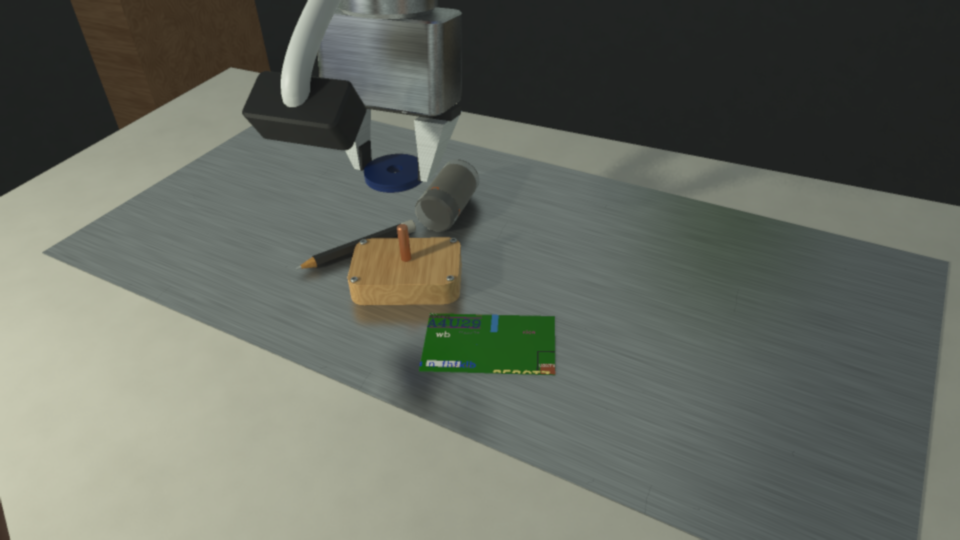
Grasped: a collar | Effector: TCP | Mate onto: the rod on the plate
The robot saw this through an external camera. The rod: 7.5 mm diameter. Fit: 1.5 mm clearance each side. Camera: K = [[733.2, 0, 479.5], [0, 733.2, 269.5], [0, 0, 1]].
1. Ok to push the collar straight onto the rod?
Yes. It's lined up and straight, so slide it straight on.
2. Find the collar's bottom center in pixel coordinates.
[395, 176]
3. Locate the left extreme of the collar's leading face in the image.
[364, 180]
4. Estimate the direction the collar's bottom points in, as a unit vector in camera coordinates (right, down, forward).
[0.04, 0.78, 0.62]
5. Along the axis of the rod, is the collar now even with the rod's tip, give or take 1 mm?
no
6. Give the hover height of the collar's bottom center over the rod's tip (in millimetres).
40.1
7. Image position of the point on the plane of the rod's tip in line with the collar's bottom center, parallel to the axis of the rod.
[401, 226]
